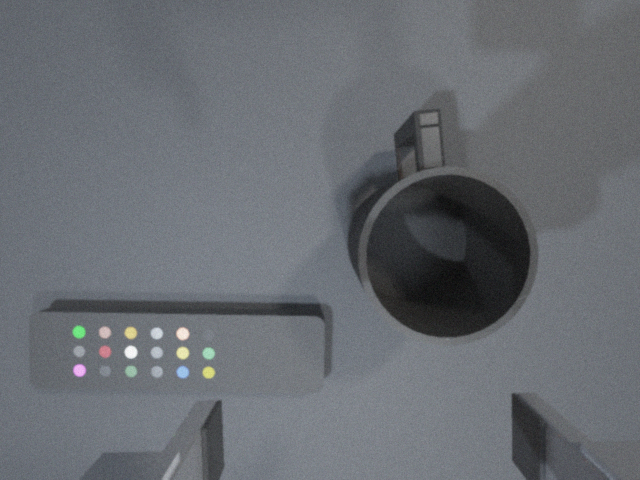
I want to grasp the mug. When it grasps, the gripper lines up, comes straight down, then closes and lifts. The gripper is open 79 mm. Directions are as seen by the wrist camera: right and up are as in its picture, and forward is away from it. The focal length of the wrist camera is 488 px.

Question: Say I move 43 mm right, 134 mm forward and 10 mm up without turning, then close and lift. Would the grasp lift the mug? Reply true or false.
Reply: false

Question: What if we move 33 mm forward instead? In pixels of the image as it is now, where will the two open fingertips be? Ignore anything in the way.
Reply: (241, 395) and (472, 389)

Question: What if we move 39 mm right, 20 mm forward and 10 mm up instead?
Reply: (358, 376) and (610, 370)

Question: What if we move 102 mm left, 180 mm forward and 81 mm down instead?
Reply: (119, 448) and (242, 445)

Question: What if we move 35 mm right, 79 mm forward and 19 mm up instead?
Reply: (338, 317) and (519, 313)

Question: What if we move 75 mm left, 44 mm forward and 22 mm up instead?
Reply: (41, 324) and (257, 319)

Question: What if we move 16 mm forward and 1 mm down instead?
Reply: (233, 415) and (490, 409)
